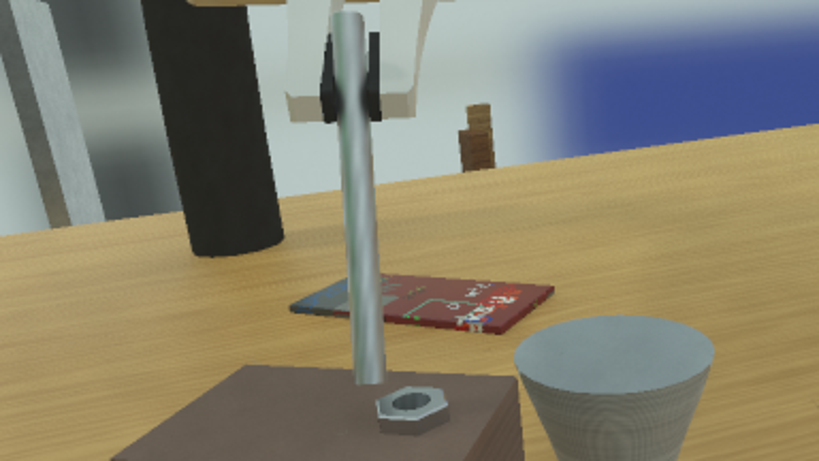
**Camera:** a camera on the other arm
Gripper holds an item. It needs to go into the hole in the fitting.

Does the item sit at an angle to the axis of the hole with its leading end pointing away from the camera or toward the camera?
toward

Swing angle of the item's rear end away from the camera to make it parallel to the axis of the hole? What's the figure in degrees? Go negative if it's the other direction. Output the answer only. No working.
-19

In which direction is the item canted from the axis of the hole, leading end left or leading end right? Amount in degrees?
5° left

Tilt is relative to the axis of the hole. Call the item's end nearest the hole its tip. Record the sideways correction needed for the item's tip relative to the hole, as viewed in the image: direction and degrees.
Right, 5°

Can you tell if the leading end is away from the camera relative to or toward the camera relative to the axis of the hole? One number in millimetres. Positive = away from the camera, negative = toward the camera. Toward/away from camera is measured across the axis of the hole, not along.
4.8

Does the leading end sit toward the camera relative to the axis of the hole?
no

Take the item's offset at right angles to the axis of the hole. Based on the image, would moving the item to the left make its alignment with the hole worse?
Yes

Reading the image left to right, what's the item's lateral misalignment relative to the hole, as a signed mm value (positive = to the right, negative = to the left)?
-7.1 mm

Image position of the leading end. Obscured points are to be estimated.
(370, 382)

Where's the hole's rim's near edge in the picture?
(413, 409)

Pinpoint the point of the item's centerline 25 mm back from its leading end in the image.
(362, 254)

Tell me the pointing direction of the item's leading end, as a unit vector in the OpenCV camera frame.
[0.07, 1.00, -0.01]

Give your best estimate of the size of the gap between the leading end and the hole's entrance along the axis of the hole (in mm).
3.1

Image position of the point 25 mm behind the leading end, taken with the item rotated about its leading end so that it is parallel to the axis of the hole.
(351, 259)

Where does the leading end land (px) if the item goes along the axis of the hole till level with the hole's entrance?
(373, 397)
